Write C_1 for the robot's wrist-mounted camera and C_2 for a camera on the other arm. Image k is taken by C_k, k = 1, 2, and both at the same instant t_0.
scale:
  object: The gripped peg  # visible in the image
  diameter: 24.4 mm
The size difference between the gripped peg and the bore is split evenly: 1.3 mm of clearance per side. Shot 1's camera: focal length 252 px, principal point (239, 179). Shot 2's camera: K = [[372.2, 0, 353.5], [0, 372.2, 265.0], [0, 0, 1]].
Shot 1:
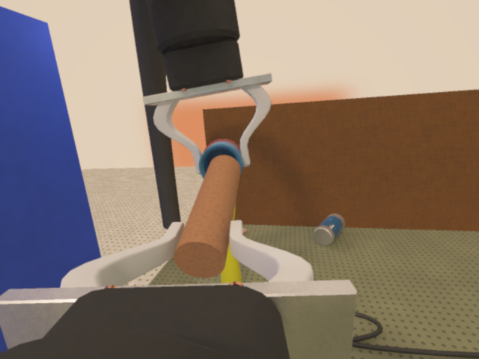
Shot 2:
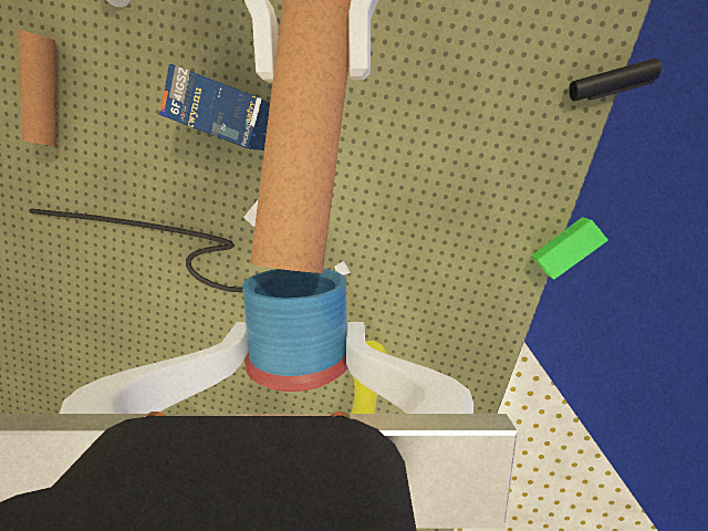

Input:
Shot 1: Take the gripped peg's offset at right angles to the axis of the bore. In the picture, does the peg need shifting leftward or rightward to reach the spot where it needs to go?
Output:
It needs shifting leftward.

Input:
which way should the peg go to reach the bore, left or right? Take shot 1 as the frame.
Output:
left

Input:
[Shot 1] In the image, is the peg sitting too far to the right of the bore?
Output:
Yes

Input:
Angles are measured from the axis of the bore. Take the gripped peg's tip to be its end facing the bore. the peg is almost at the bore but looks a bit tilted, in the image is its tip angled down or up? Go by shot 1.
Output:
its tip is angled up.

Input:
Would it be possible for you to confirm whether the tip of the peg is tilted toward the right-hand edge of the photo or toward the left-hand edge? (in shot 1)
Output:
It is tilted toward the right-hand edge.

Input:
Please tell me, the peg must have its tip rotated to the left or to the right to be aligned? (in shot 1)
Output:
To the left.

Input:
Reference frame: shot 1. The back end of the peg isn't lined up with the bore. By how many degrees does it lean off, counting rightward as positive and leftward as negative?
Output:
-4.6°

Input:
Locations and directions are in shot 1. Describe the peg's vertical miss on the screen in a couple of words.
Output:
Too far down

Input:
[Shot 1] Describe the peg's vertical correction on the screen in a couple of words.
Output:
Move it up
